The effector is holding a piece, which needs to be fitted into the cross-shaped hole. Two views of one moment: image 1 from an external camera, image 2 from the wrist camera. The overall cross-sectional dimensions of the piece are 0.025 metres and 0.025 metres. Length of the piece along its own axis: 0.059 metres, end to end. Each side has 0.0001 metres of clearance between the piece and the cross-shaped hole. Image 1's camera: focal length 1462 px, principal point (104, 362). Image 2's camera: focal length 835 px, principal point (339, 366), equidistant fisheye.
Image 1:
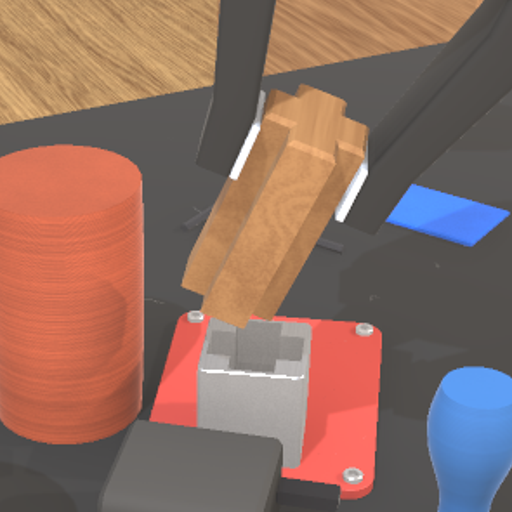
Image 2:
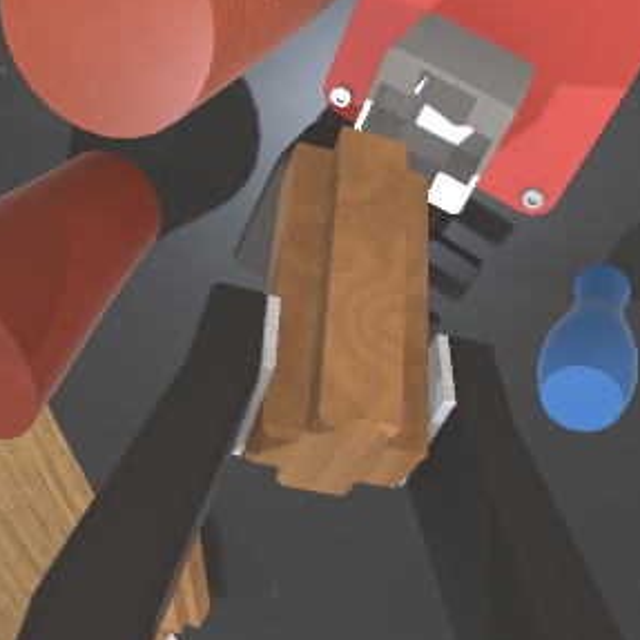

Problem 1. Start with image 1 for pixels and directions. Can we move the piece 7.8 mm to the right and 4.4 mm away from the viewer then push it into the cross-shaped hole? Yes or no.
No. Tilt the piece's back end 20° to the left and 14° away from the viewer, pivoting on its tip. Then make that move, and guide it straight in.
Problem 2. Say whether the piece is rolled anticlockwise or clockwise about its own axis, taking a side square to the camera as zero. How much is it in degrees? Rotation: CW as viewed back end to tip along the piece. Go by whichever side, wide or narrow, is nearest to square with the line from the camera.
Anticlockwise, 10°
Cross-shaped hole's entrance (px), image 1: (255, 345)
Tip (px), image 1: (227, 291)
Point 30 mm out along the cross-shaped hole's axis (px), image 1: (259, 247)
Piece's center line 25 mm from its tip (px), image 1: (263, 224)
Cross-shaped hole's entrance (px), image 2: (425, 134)
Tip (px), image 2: (354, 175)
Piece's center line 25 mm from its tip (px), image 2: (346, 279)
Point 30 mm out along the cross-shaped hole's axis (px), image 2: (380, 199)
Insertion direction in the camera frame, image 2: [0.34, -0.61, 0.72]
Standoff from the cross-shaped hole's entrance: 18.9 mm
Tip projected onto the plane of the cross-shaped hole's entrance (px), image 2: (384, 137)
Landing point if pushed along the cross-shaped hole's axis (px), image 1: (226, 353)
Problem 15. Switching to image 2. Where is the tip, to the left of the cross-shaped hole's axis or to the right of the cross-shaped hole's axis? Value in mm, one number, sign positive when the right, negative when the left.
-8.7
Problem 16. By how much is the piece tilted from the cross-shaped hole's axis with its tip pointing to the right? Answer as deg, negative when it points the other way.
-16
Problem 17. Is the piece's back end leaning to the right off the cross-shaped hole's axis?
Yes
